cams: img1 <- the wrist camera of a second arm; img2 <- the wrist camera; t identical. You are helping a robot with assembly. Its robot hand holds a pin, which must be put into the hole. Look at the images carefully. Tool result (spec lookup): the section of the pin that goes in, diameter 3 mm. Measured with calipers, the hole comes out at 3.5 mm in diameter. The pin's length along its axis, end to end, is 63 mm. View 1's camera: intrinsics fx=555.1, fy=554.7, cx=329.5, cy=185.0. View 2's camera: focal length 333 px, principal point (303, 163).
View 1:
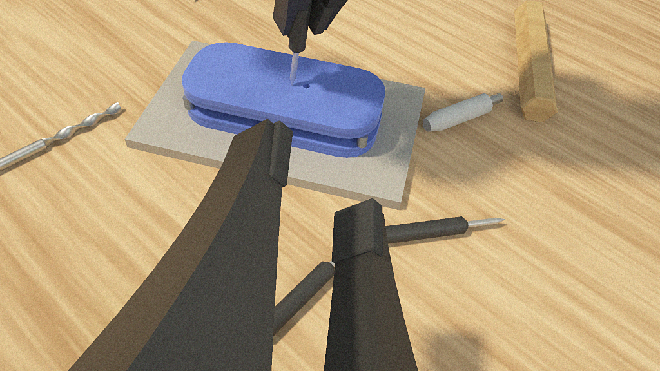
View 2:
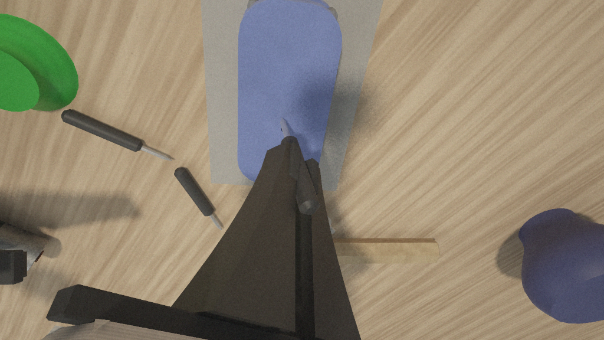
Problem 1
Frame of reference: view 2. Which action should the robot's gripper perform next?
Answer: Tilt the pin's back end 10° left and 4° toward the camera, pivoting on its tip. Move the pin 1.4 mm right and 7.2 mm away from the camera. Then push it straight in.
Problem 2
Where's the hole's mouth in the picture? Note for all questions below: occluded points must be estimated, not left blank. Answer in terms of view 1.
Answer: (306, 86)
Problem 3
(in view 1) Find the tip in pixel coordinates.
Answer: (291, 85)
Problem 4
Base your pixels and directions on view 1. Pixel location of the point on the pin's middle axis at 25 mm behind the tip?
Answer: (297, 40)
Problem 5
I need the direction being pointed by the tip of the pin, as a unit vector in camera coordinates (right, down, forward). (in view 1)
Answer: [-0.16, 0.74, 0.65]
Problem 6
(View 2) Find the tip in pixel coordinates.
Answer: (281, 117)
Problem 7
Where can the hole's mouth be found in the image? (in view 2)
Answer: (284, 129)
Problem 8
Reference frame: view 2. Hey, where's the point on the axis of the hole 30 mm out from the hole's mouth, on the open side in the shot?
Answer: (283, 164)
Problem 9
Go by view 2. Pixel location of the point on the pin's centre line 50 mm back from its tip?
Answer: (302, 186)
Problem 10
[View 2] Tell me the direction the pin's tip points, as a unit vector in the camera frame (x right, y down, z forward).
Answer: [-0.22, -0.66, 0.72]
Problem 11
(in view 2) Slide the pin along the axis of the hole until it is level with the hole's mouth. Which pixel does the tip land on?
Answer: (281, 117)
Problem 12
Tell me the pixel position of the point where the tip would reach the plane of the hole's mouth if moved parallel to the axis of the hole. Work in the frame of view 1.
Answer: (291, 85)
